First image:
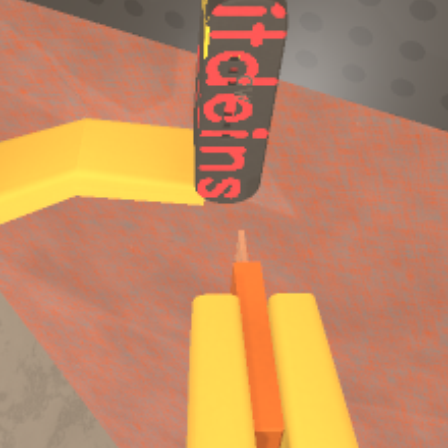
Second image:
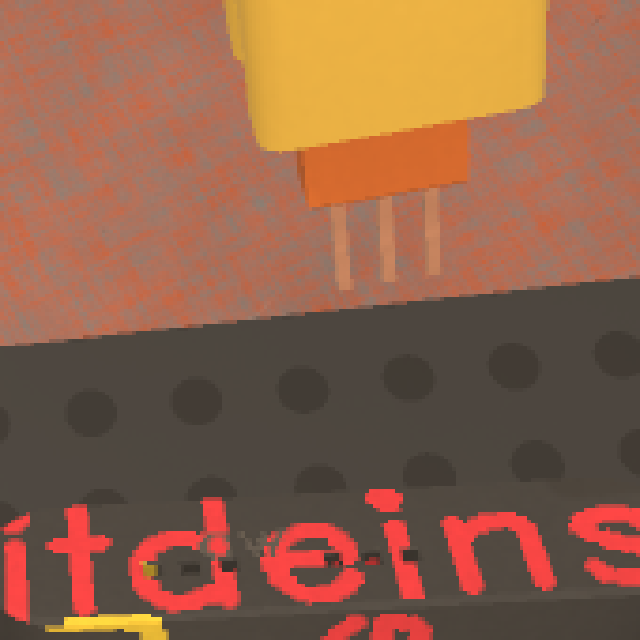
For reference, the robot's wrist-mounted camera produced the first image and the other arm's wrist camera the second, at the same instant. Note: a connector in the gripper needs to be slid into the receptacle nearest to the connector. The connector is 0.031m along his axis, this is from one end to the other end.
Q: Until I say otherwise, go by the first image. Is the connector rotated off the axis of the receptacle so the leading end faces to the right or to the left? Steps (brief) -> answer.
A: Leading end at (239, 244)
20 mm back along its center line: (254, 366)
If it were straight, that would be at (245, 377)
The difference has a component of 9.9 px to the right
At about 8.09 px/mm, that's 9.9 / 8.09 = 1.2 mm
Its tail end leans asin(1.2 / 20) = 3° that way, so its leading end points to the left
Final answer: left
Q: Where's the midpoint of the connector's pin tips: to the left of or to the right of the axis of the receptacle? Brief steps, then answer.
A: Leading end at (239, 244), receptacle at (227, 125)
Gap along the axis ≈ 21.9 mm
Pushed straight in, it lands at (234, 122)
Its miss has a component of 6.9 px to the right
Scale that way ≈ 6.63 px/mm
Offset = 6.9 / 6.63 = 1.0 mm
Final answer: right
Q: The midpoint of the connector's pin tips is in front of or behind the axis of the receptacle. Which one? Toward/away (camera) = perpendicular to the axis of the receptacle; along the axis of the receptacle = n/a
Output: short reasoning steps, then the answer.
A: The first image: leading end at (239, 244), receptacle at (227, 125)
The second image: leading end at (388, 278), receptacle at (372, 556)
Let g be the gap along the axis, d the offset away from the first image's camera, and s the offset to the right in the first image
s ≈ 1.0 mm
In the first image it looks 16.4 mm out along the axis: 0.77 g + 0.64 d = 16.4
In the second image it looks -1.1 mm across the axis (right is positive): 0.93 d - 0.37 s = -1.1
Solving: g = 22.0 mm, d = -0.8 mm
Final answer: in front
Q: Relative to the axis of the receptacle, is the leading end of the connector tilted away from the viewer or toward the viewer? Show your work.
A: If it were straight, the connector would be seen about 58° from end-on
It's seen about 50° from end-on
Its tail end leans 58 - 50 = 8° toward the viewer, so its leading end points away from the viewer
Final answer: away
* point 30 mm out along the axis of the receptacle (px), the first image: (233, 297)
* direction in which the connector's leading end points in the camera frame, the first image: [0.00, -0.75, 0.67]
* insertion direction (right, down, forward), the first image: [0.05, -0.83, 0.55]
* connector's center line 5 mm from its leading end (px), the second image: (383, 204)
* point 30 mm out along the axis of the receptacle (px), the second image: (422, 166)
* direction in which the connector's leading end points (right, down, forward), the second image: [0.19, 0.75, 0.63]
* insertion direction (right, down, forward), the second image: [0.05, 0.74, 0.68]
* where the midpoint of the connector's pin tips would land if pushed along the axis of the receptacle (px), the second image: (356, 546)
